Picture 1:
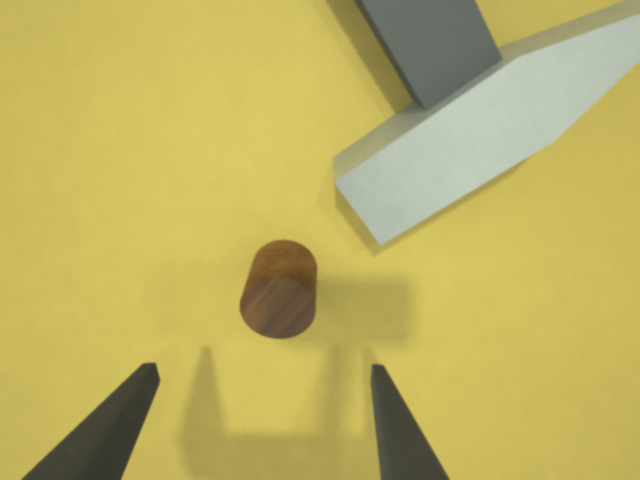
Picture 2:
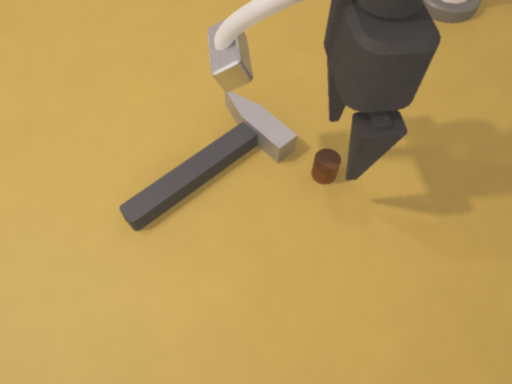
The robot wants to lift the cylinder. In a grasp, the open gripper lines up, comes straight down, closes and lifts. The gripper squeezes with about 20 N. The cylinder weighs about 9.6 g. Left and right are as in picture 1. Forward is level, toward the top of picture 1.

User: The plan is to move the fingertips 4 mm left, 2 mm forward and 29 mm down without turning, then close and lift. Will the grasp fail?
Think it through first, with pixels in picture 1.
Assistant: Open fingertips: (174, 311) and (353, 312)
Their height above the table: 19 mm
Way in: clear.
The fingers overlap it by 9 mm from their tips.
Width at the pads: 25 mm
Once gripped, the pads press on it about 15° from head-on.
Weight: about 9.6 g
Center of mass: (281, 287), 8 mm horizontally from the middle of where it's gripped
The pads can hold that.
Answer: No

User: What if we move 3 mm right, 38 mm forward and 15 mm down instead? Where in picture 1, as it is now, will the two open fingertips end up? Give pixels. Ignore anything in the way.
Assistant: (162, 246) and (382, 247)
